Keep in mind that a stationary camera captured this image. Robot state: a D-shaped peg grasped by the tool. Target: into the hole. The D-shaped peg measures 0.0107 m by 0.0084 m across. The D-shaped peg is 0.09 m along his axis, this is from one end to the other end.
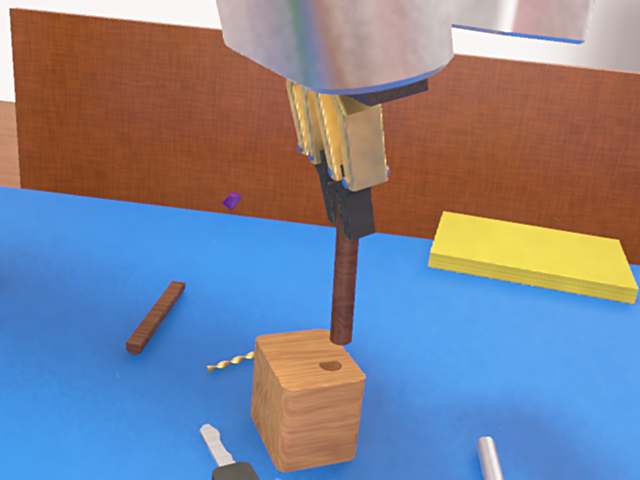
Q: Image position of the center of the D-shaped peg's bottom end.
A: (340, 340)
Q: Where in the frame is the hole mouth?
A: (330, 365)
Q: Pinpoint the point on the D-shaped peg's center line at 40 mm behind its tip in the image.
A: (345, 262)
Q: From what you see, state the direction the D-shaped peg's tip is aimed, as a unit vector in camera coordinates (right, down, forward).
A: [-0.05, 0.94, 0.33]
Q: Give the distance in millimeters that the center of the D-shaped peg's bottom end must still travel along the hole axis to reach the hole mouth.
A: 12.9 mm
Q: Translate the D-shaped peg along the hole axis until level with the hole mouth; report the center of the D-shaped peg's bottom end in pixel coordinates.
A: (338, 364)
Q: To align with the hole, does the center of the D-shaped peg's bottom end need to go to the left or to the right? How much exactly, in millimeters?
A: left, 3.7 mm
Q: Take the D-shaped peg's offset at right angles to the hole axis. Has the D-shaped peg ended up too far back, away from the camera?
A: Yes
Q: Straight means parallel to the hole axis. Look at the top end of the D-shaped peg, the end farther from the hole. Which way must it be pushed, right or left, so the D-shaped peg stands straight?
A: Right
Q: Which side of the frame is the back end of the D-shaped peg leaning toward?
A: Left
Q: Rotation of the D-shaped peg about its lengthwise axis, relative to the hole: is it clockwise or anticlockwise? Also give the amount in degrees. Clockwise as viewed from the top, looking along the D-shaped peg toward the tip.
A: 0°
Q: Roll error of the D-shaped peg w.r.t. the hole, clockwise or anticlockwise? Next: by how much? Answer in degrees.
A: 0°
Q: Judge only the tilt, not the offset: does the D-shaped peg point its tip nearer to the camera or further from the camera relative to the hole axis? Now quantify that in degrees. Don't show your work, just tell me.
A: nearer, 2°
